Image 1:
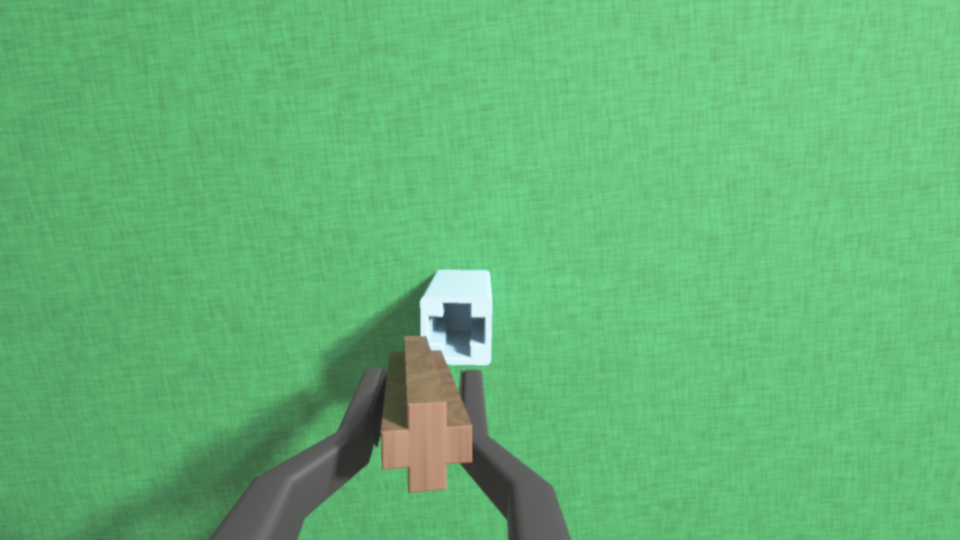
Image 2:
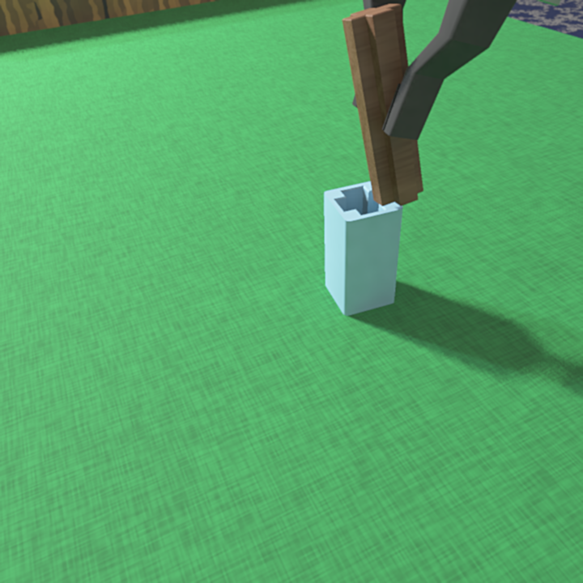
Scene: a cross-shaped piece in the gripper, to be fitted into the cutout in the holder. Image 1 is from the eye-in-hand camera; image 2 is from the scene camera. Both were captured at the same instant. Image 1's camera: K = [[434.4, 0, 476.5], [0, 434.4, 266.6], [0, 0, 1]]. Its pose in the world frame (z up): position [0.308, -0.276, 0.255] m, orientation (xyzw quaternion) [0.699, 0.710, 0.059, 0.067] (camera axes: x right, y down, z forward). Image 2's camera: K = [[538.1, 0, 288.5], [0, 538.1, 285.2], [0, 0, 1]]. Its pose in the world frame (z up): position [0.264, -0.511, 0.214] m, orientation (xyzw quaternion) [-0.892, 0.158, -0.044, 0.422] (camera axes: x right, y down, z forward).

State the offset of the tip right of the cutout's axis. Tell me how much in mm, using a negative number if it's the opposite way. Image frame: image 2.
+18.1
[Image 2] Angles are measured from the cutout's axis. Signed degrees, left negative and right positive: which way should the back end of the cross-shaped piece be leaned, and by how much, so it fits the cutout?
+12°
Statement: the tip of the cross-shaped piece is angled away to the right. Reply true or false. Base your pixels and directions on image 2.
true
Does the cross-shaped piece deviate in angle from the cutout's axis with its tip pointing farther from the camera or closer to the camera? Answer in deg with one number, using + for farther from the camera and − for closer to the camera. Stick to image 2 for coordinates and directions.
-6
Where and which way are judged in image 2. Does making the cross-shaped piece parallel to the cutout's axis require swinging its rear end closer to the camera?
yes
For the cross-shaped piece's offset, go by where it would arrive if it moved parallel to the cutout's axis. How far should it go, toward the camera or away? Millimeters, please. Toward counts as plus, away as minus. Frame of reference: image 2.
-10.0 mm
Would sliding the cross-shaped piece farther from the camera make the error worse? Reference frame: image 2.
No
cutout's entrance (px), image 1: [456, 331]
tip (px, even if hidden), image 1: [415, 361]
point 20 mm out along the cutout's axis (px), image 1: [453, 346]
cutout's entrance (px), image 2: [362, 199]
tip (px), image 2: [398, 196]
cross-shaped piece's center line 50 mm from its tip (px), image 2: [383, 95]
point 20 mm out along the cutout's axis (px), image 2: [363, 165]
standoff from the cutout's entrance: 8.7 mm
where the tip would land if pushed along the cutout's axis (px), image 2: [397, 211]
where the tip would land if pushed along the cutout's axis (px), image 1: [418, 353]
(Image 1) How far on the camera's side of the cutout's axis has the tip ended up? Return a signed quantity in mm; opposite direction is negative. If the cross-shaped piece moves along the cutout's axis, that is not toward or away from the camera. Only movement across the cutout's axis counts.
-15.6
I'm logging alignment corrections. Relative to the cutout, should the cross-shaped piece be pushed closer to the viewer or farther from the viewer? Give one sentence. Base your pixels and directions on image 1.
It should be pushed closer to the viewer.
